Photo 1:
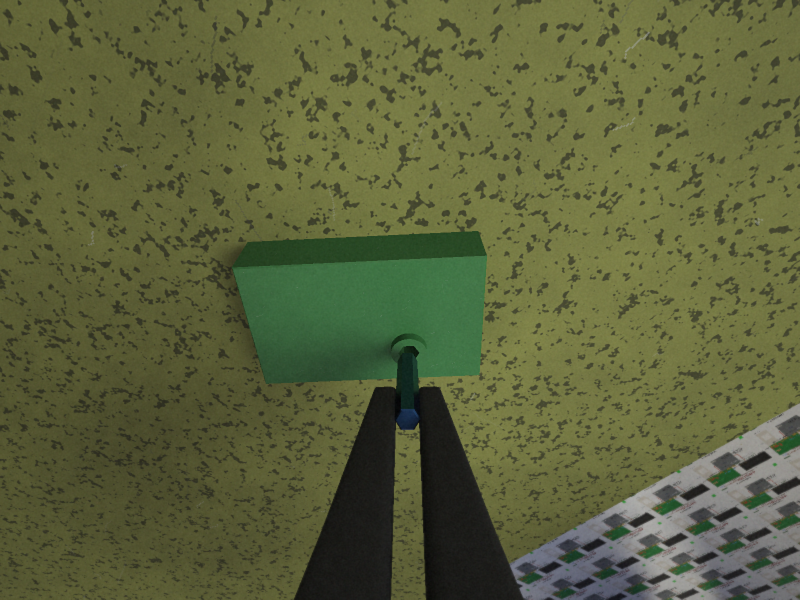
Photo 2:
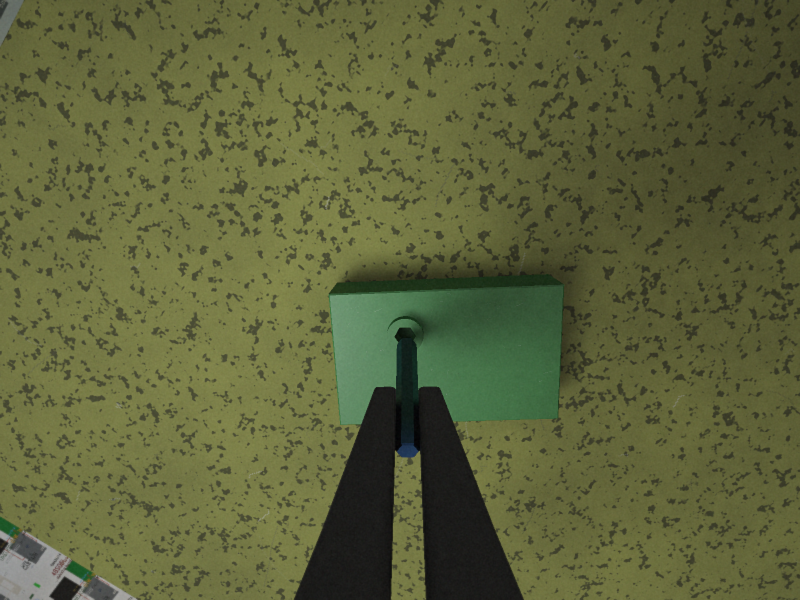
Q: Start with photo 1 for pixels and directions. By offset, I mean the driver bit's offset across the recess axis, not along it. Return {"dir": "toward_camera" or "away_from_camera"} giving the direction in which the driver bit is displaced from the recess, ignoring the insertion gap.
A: {"dir": "toward_camera"}

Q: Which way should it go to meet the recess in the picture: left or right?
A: Right

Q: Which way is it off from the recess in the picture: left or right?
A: Left

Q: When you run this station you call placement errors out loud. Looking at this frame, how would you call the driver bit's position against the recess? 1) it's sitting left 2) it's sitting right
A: 1

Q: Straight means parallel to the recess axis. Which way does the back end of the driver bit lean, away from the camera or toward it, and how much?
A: Toward the camera, 21 degrees.
